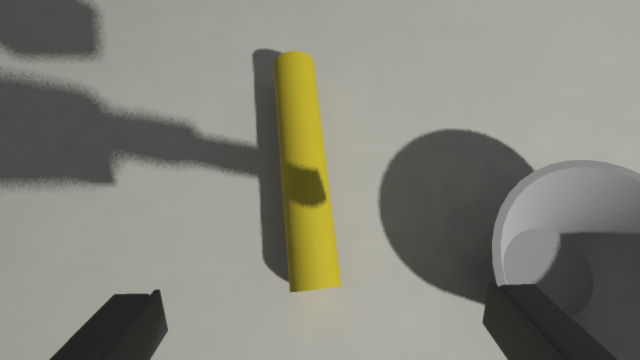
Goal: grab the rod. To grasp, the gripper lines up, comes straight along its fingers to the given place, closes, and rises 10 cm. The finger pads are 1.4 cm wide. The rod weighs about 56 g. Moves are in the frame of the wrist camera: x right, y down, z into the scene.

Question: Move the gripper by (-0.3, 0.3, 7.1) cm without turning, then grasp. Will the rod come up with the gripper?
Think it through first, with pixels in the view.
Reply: Open fingertips: (229, 255) and (402, 251)
Their height above the table: 1.1 cm
Way in: clear.
The fingers overlap it by 2.1 cm from their tips.
Width at the pads: 2.5 cm
Once gripped, the pads press on it about 10° from head-on.
Weight: about 56 g
Center of mass: (303, 163)
The pads can hold that.
Answer: Yes

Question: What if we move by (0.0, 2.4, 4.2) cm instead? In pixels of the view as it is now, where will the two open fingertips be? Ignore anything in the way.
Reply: (216, 323) and (429, 318)

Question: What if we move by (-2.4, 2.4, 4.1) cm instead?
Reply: (156, 326) and (371, 321)

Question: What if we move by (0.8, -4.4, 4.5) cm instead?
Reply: (238, 159) and (445, 154)

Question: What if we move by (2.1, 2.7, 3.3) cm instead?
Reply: (265, 343) and (494, 337)

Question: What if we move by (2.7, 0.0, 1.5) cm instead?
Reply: (271, 291) and (543, 284)

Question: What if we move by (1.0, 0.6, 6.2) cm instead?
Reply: (252, 268) and (436, 263)

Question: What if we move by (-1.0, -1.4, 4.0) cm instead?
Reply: (189, 233) and (406, 227)

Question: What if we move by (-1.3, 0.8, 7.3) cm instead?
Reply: (210, 265) and (381, 261)
